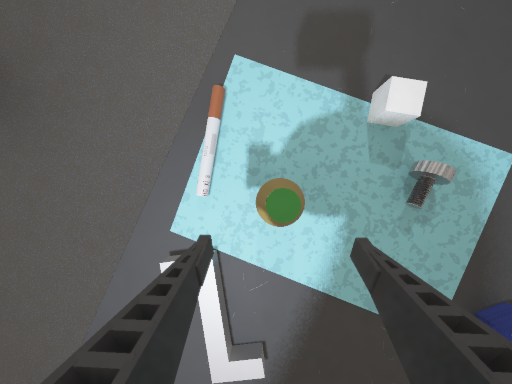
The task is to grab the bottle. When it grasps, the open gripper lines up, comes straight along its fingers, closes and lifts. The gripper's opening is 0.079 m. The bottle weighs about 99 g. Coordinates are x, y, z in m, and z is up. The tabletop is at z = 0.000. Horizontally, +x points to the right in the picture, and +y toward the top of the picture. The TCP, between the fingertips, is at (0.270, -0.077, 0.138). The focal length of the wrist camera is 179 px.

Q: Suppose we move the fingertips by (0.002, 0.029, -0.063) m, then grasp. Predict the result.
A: It's held firmly, and lifts cleanly.

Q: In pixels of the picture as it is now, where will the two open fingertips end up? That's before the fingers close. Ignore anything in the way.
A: (234, 191) and (320, 192)
